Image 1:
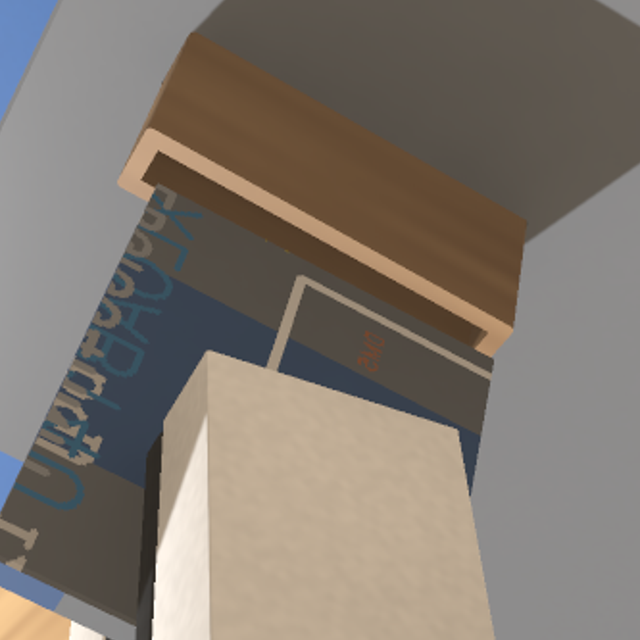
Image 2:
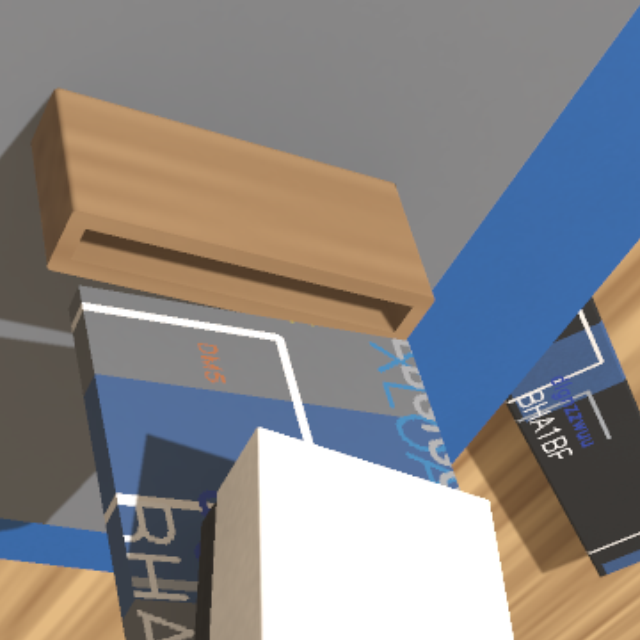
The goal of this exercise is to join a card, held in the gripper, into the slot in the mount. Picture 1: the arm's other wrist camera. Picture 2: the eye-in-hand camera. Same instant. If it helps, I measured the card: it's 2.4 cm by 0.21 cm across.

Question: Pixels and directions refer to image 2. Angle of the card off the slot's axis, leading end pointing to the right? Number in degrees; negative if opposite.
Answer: -1

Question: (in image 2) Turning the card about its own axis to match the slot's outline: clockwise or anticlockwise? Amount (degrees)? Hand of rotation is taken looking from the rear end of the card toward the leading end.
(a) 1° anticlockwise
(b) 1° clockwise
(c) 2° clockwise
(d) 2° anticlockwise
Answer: c

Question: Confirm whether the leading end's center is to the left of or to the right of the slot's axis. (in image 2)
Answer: left

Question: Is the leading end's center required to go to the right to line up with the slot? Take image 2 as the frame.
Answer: yes

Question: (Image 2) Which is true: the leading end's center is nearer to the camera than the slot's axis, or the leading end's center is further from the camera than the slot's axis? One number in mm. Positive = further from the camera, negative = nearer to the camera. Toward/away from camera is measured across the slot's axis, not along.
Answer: 0.3
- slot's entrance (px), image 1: (317, 257)
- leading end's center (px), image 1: (322, 282)
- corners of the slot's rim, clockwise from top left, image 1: (157, 150), (488, 332), (466, 358), (140, 180)
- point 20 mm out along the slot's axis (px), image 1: (257, 468)
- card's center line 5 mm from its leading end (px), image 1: (307, 330)
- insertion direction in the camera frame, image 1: [0.19, -0.67, 0.71]
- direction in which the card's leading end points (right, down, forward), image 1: [0.21, -0.66, 0.72]
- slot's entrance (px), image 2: (250, 284)
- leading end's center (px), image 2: (245, 323)
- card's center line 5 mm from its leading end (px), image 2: (260, 379)
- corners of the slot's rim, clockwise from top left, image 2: (85, 228), (413, 306), (394, 332), (70, 259)
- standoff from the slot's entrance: 3.1 mm
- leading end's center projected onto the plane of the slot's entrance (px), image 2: (238, 290)
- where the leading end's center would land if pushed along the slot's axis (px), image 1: (330, 253)
